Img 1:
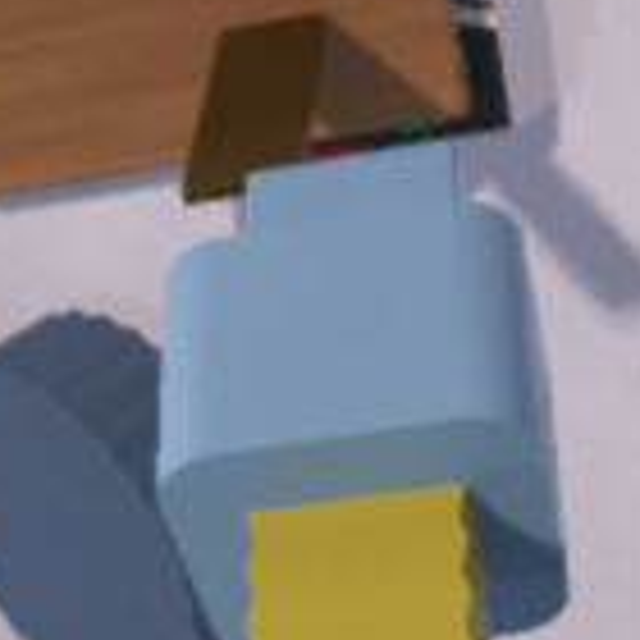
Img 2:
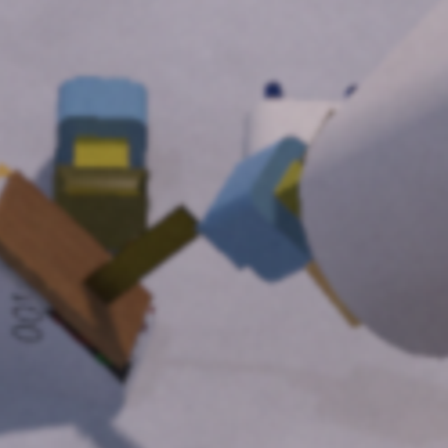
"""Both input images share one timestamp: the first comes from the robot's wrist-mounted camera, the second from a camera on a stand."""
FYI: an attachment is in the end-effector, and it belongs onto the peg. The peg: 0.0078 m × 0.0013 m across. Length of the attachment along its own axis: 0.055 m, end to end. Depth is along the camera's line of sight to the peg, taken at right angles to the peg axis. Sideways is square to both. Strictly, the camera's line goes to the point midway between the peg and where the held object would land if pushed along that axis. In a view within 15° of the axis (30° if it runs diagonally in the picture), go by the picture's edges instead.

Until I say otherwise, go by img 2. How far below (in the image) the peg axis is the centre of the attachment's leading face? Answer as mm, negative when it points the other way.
7.4
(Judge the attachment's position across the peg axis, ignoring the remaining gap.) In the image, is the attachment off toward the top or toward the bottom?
Bottom
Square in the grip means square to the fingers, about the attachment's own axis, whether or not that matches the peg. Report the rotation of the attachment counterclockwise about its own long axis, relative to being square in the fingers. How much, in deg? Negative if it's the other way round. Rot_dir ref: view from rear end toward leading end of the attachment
10
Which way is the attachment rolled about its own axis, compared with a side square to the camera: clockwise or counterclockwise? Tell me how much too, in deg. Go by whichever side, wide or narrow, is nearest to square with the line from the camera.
Counterclockwise, 25°
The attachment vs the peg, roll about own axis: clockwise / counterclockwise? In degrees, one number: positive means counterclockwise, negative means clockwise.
0
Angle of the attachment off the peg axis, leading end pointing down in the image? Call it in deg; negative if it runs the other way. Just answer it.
-6
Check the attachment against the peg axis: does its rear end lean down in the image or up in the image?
Down
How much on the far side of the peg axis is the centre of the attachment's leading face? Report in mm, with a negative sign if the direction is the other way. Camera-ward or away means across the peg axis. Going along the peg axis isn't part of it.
1.4
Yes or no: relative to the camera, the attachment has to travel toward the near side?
Yes
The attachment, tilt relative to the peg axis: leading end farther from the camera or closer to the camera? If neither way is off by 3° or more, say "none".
Farther
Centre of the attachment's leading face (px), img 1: (359, 191)
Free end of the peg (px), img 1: (241, 188)
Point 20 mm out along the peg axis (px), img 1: (214, 329)
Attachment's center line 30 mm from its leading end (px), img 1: (371, 578)
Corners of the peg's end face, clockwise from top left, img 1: (179, 189), (300, 168), (304, 188), (184, 208)
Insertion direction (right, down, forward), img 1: [0.04, -0.59, 0.81]
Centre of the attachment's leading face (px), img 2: (224, 240)
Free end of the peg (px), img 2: (194, 216)
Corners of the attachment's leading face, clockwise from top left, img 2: (208, 207), (253, 249), (240, 272), (194, 230)
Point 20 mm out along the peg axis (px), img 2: (264, 163)
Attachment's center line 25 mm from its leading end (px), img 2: (295, 202)
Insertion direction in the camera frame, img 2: [-0.65, 0.46, 0.60]
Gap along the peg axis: 1.3 mm
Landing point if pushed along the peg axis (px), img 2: (219, 243)
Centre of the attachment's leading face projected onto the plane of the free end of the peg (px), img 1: (360, 183)
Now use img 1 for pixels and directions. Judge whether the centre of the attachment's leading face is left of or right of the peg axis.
Right
